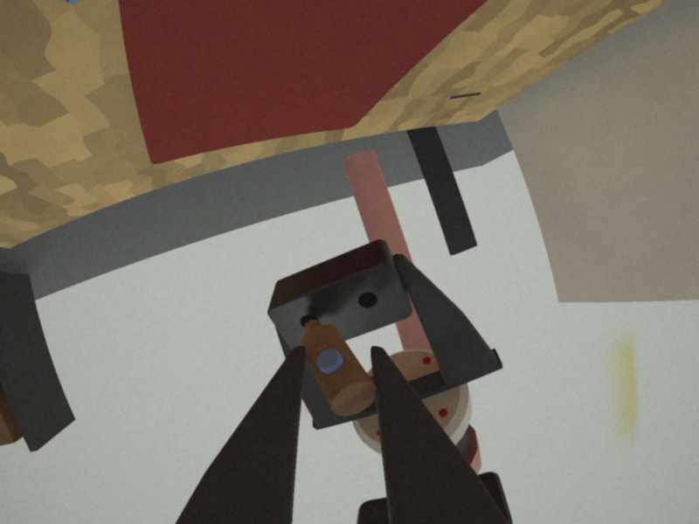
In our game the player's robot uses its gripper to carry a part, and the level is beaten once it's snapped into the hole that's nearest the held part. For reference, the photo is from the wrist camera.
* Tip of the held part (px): [312, 326]
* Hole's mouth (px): [309, 322]
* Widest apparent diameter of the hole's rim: 19 px
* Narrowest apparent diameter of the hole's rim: 15 px
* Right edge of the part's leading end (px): [321, 325]
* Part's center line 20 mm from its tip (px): [335, 366]
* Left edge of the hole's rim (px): [300, 321]
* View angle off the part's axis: 40.4°
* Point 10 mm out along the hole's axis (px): [307, 341]
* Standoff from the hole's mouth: 4 mm
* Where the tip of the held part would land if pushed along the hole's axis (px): [313, 319]
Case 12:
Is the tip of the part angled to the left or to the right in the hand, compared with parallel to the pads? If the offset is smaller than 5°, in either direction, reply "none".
Left
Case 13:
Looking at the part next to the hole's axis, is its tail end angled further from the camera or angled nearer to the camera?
Nearer
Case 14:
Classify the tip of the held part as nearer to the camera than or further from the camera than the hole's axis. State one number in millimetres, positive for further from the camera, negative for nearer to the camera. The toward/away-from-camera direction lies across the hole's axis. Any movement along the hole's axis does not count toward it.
-1
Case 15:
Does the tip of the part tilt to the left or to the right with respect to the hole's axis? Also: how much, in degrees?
21.7° left
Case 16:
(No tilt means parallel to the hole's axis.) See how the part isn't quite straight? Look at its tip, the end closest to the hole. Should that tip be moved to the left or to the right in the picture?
Right
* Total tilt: 22.0°
